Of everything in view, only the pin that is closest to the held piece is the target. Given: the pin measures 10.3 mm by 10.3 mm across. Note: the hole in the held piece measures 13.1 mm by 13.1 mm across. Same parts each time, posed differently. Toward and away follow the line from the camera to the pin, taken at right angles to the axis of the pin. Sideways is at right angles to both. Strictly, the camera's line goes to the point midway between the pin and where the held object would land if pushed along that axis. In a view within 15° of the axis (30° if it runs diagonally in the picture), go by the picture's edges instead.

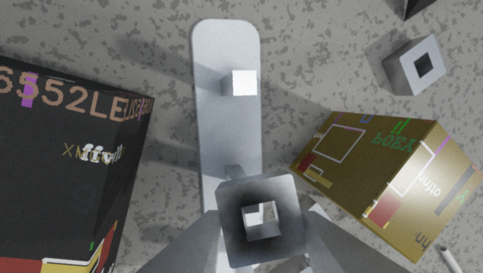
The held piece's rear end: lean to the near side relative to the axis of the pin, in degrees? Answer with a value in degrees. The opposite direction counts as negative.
16.6

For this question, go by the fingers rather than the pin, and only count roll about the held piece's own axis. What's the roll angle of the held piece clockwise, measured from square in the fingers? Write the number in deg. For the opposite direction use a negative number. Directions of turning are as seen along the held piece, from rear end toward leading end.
-12.1

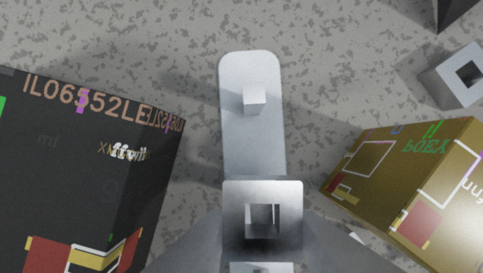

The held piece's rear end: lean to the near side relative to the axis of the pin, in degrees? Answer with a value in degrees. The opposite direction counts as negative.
0.0

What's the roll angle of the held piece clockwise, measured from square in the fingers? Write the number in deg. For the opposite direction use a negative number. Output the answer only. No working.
0.0

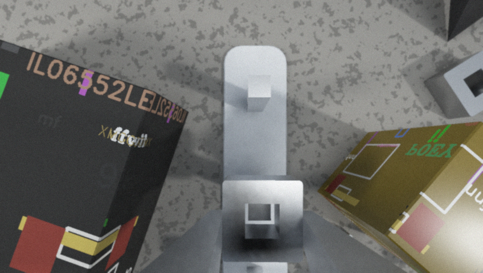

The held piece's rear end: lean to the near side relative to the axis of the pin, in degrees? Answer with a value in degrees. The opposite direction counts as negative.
0.0

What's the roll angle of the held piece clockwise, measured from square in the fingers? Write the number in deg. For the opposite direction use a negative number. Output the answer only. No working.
0.0

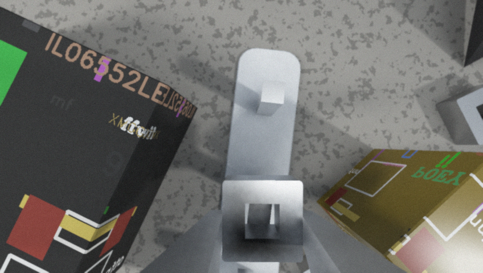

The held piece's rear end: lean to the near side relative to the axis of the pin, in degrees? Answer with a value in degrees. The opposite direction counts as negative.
0.0

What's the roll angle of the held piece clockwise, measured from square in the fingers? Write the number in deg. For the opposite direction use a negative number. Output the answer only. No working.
0.0
